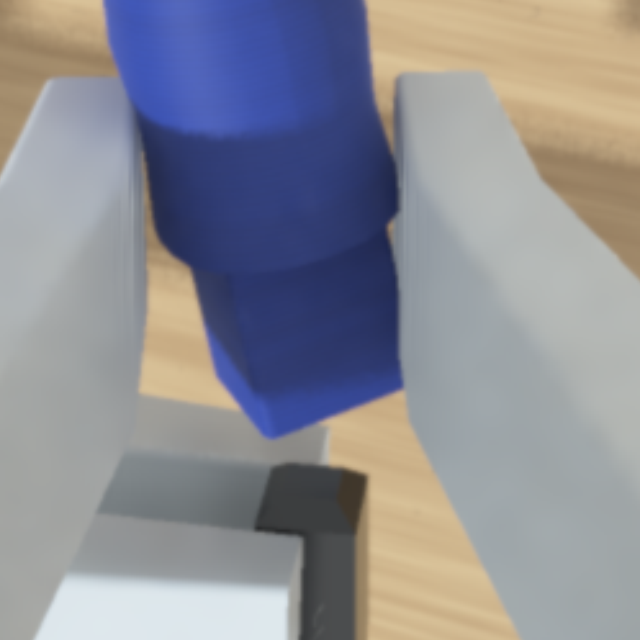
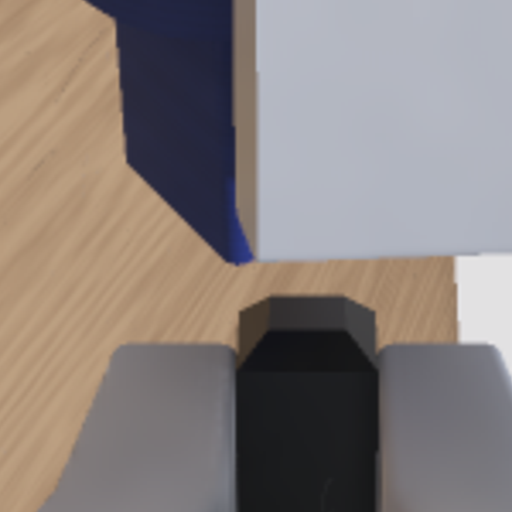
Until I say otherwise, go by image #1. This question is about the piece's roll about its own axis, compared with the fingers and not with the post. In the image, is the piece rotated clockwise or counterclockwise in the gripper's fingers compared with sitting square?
counterclockwise
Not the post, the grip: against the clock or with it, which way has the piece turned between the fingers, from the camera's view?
against
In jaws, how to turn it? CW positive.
+20°
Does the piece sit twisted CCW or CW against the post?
It sits twisted 31° CCW.
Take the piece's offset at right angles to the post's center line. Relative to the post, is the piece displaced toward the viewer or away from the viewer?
Away from the viewer
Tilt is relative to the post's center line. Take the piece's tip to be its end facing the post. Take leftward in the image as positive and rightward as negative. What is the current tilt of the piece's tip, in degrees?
-11°
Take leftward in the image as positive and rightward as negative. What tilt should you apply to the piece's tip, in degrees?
11°
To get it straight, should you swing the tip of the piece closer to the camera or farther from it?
farther
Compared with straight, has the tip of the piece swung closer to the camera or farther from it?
closer
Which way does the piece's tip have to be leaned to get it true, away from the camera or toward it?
Away
